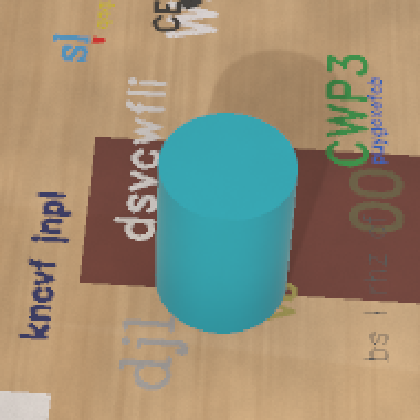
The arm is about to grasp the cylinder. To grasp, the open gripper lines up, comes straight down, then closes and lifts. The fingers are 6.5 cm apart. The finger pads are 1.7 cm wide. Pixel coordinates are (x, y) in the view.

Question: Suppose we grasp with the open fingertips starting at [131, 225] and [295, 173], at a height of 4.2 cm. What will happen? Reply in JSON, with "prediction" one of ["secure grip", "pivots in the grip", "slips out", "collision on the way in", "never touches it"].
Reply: {"prediction": "secure grip"}
